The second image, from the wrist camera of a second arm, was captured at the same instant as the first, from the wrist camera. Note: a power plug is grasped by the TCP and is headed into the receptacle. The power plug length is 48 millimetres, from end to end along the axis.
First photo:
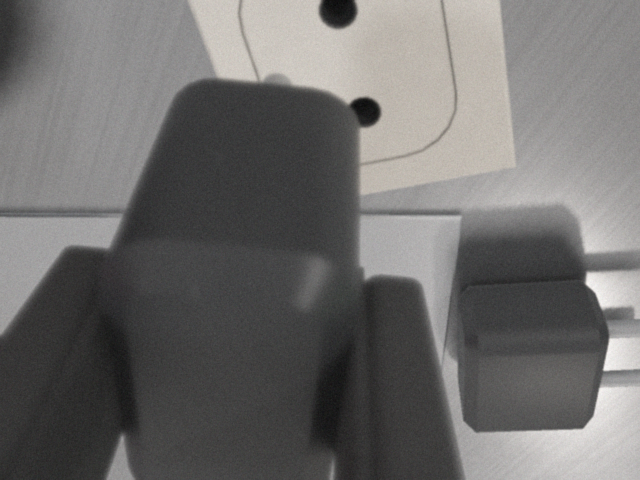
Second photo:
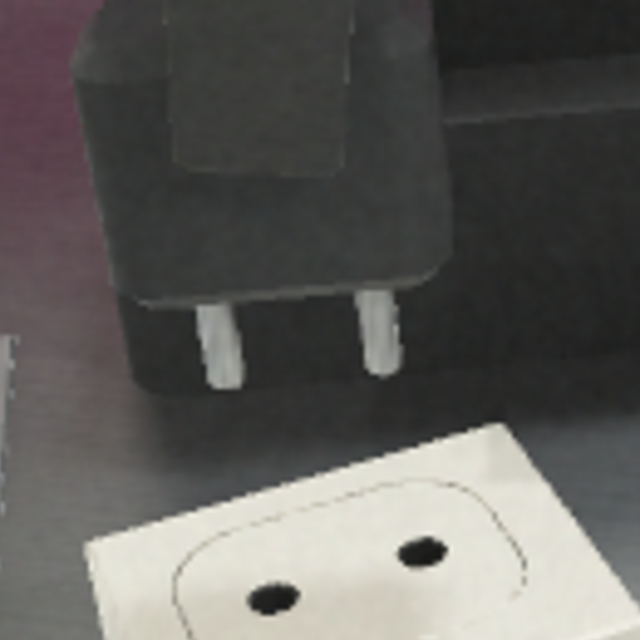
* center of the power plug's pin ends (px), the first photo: [274, 144]
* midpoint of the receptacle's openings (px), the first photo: [351, 64]
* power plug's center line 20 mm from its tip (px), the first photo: [258, 232]
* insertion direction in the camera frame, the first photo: [0.05, -0.64, 0.76]
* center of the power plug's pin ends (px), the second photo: [306, 375]
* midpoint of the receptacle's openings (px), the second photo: [348, 575]
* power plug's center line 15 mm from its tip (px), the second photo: [289, 267]
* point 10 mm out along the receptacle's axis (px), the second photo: [338, 508]
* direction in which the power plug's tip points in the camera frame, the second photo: [0.04, 0.87, 0.49]
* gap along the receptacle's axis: 22.5 mm
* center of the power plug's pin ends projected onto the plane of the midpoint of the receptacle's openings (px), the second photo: [328, 525]
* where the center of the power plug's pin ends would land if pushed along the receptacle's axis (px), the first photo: [287, 73]
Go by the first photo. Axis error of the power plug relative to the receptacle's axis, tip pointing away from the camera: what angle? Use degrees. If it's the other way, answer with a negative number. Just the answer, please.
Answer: 0
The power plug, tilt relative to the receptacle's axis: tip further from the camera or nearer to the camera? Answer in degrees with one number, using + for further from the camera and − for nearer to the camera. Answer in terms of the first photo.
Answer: 0
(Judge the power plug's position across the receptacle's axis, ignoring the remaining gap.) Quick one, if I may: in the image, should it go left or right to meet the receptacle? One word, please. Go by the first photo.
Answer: right
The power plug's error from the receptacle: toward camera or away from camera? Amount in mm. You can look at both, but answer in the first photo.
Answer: Away from camera, 3.0 mm.
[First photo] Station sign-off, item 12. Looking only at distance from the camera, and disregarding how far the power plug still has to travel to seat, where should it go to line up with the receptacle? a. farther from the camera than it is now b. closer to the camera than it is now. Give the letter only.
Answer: b
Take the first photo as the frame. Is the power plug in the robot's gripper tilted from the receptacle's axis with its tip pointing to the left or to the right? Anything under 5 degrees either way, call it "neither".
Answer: neither
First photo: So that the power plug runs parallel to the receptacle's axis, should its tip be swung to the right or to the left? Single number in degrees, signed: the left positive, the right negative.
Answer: 0
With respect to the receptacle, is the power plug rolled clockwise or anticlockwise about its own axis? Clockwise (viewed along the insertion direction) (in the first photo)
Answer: clockwise
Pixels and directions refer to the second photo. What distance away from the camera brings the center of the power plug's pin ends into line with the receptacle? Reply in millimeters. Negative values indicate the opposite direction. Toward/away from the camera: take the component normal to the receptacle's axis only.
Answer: -11.0
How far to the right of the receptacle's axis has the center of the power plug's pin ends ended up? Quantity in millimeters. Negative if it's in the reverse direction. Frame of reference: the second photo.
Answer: -1.5
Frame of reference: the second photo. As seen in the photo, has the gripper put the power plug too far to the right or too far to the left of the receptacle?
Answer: It has put it too far to the left.
